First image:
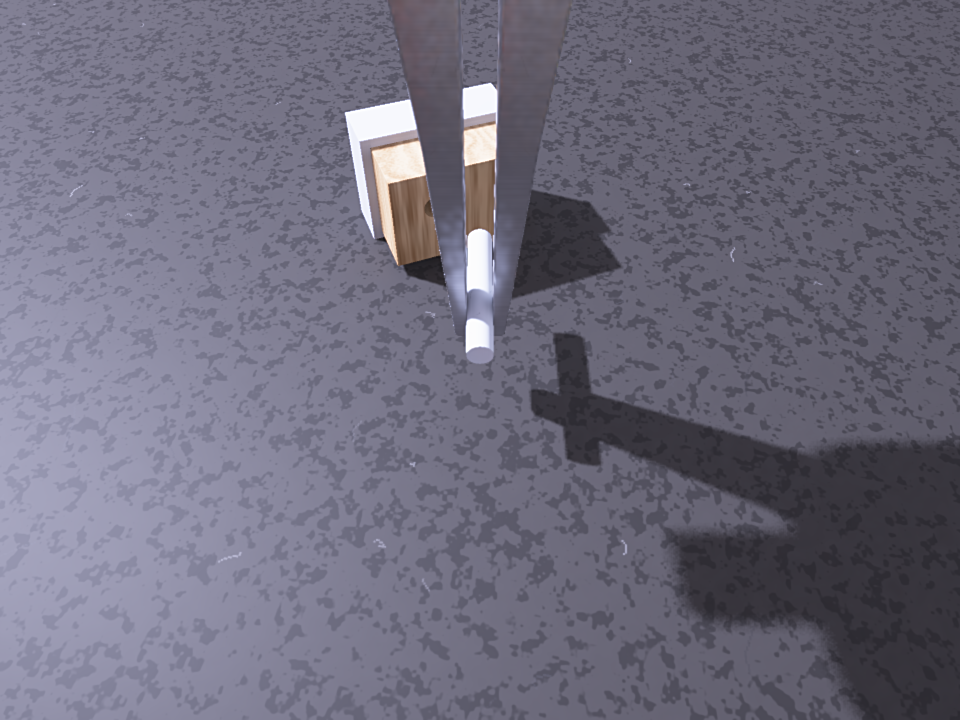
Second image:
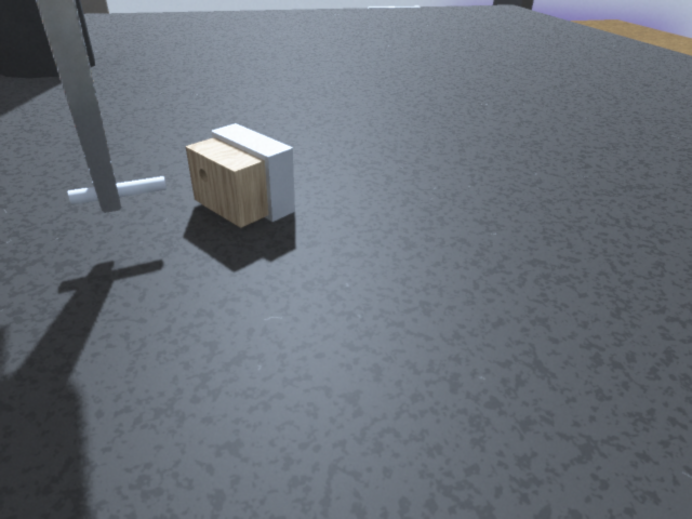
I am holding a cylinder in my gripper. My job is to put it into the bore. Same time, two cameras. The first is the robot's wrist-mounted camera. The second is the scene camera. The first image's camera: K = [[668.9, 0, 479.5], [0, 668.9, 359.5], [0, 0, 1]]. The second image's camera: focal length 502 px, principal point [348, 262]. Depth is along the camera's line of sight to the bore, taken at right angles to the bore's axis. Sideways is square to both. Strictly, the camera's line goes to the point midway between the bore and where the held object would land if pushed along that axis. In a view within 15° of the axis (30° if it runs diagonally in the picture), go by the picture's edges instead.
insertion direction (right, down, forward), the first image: [-0.37, -0.73, 0.58]
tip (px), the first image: [479, 238]
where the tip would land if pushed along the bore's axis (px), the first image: [450, 188]
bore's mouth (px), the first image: [436, 206]

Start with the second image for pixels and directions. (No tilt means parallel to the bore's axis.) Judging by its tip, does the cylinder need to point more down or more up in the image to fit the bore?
up

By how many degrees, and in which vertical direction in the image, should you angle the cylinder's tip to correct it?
10° up
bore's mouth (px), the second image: [203, 175]
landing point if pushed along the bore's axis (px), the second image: [207, 168]
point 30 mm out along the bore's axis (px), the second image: [140, 198]
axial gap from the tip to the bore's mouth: 20.3 mm
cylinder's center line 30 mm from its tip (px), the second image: [83, 195]

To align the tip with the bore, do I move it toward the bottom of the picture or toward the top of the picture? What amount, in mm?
down, 2.3 mm

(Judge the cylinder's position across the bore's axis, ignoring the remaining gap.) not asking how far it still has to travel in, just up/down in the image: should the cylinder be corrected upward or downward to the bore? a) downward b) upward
a

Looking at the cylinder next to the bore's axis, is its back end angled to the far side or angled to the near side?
far side

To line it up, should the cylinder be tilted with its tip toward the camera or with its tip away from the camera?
Tilt it 19° with its tip away from the camera.
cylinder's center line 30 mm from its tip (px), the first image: [479, 336]

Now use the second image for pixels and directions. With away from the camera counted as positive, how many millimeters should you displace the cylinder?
5.6 mm

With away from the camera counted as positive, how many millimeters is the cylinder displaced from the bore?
-5.6 mm
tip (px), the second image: [164, 183]
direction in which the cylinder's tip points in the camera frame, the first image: [0.00, -0.77, 0.63]
